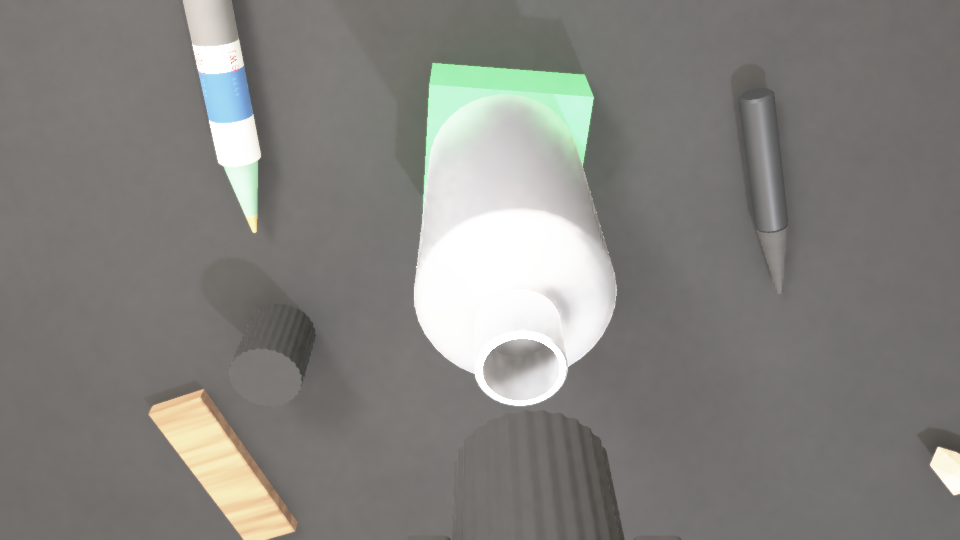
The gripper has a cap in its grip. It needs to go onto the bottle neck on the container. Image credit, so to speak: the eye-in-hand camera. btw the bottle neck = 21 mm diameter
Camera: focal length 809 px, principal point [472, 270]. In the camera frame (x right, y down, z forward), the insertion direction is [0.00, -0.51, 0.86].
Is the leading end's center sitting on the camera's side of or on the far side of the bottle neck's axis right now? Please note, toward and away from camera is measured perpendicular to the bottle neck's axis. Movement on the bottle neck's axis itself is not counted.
camera's side

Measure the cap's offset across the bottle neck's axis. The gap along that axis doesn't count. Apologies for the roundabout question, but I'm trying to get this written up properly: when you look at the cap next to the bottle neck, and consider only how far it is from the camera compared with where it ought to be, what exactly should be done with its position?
Move it farther from the camera

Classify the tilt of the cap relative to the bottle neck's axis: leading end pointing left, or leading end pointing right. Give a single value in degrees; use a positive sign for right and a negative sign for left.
0

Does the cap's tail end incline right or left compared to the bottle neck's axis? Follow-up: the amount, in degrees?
0°

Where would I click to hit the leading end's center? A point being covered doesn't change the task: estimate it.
[531, 469]

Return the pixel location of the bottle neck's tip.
[521, 370]

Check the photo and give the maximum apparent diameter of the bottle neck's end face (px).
90 px

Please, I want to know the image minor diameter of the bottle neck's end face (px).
72 px

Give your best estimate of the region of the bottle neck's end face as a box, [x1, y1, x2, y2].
[476, 333, 566, 405]

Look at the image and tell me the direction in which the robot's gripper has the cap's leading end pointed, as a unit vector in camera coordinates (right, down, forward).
[0.00, -0.51, 0.86]

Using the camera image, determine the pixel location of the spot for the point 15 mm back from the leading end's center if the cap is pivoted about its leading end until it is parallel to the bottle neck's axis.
[536, 533]

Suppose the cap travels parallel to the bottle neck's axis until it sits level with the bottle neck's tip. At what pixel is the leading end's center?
[521, 359]
